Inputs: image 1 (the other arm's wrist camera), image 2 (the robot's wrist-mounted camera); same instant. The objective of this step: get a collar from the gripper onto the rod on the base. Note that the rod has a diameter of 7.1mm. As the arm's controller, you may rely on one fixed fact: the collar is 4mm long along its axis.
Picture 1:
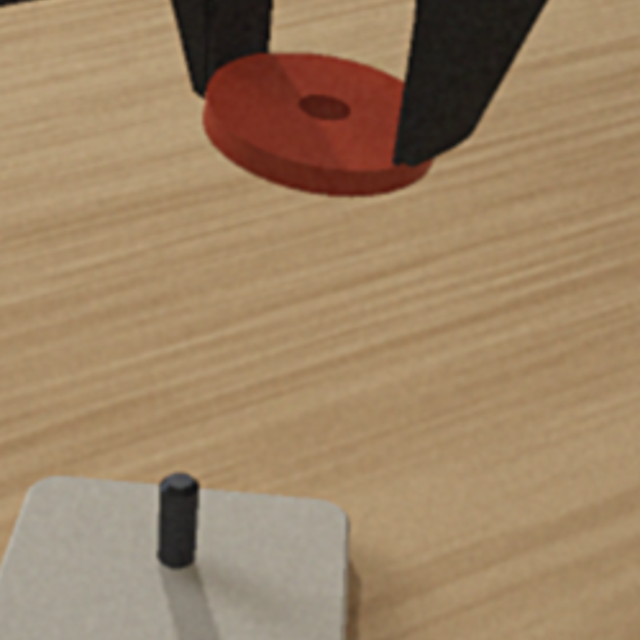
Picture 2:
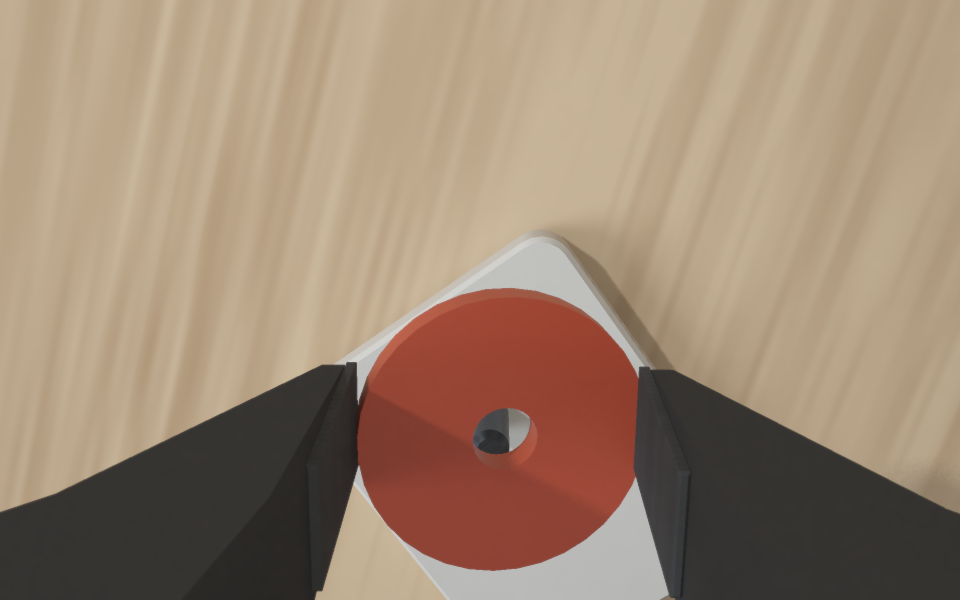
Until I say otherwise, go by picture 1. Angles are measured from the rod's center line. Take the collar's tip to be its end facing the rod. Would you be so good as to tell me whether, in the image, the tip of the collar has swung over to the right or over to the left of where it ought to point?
It has swung 8° over to the left.
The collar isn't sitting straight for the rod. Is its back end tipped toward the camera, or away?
Toward
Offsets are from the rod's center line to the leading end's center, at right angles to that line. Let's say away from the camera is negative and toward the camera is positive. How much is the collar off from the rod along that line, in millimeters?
-20.2 mm
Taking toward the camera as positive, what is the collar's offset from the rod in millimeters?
-20.2 mm
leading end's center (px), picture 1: [317, 135]
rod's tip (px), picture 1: [179, 479]
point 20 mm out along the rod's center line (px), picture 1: [184, 378]
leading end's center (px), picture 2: [498, 424]
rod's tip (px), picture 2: [489, 450]
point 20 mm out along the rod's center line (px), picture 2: [488, 501]
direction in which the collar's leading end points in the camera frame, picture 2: [-0.16, -0.27, 0.95]
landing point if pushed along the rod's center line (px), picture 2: [498, 307]
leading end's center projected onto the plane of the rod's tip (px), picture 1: [285, 421]
